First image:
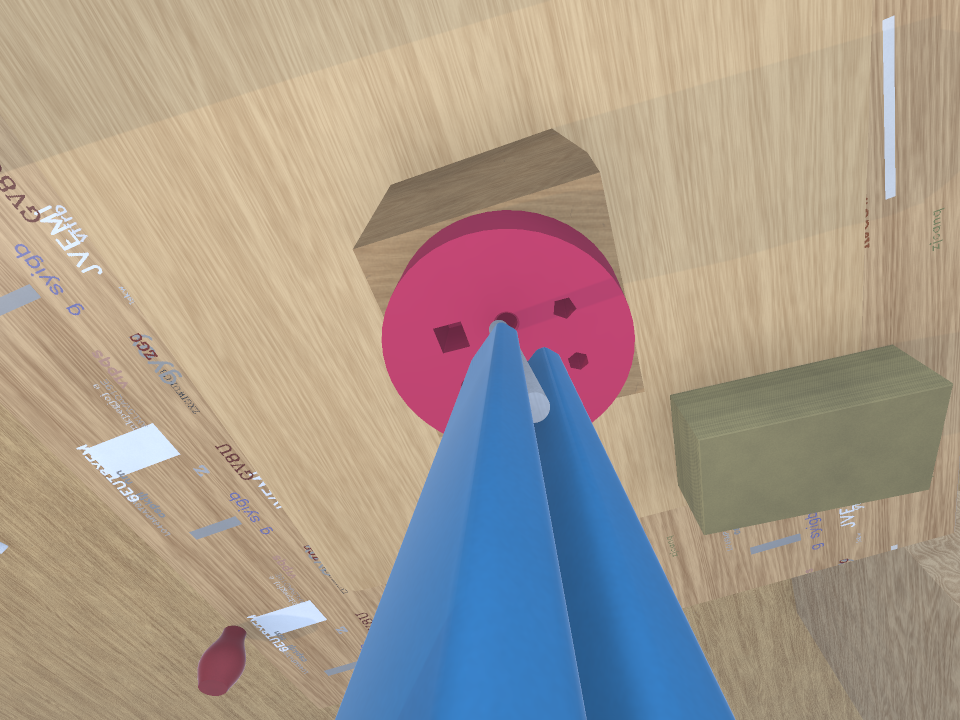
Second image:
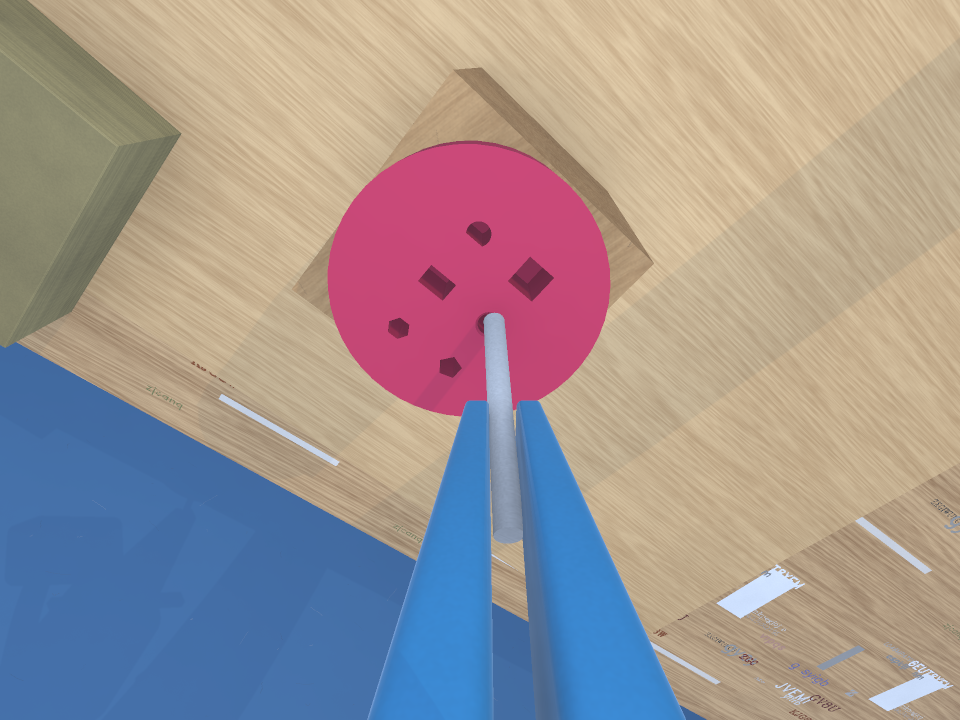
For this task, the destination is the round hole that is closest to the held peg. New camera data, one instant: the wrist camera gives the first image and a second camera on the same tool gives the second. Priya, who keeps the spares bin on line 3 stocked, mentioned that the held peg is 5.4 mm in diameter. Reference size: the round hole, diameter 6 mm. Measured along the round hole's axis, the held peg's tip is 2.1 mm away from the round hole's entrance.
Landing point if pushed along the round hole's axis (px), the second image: [493, 318]
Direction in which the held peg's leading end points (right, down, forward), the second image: [-0.03, -0.67, 0.74]
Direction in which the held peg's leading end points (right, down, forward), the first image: [-0.07, -0.27, 0.96]
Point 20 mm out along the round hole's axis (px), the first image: [505, 359]
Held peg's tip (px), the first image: [498, 329]
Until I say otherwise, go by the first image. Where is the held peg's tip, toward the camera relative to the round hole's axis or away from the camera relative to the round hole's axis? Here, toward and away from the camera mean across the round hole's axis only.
Away
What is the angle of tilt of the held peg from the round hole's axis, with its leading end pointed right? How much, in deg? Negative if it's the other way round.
-7
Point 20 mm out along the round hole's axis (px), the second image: [489, 356]
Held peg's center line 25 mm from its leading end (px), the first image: [509, 352]
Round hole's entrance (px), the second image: [488, 325]
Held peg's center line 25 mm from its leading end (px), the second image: [498, 389]
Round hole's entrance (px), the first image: [506, 323]
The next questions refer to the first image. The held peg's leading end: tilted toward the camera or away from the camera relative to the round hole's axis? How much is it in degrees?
Away, 15°
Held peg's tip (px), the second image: [494, 321]
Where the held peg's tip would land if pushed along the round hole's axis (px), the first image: [499, 326]
